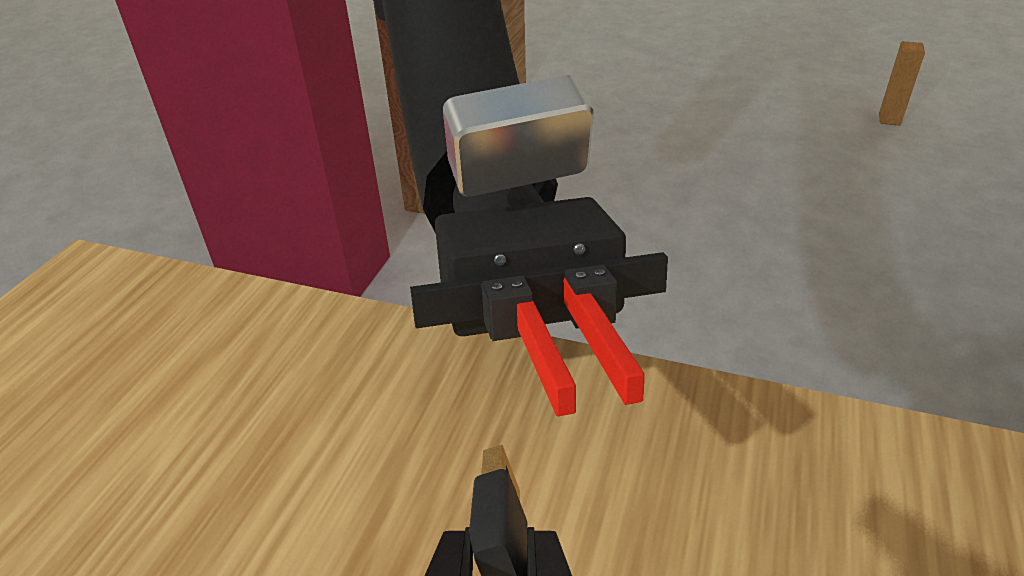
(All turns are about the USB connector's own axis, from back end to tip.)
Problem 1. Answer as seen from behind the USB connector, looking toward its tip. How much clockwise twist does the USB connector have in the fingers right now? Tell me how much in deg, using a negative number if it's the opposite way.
-19
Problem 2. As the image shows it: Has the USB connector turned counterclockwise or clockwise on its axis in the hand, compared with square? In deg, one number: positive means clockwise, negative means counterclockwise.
-19
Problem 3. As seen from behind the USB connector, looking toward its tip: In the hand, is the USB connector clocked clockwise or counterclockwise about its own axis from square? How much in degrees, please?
19° counterclockwise
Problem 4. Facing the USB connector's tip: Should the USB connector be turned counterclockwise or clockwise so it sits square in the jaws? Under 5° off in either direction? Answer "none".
counterclockwise
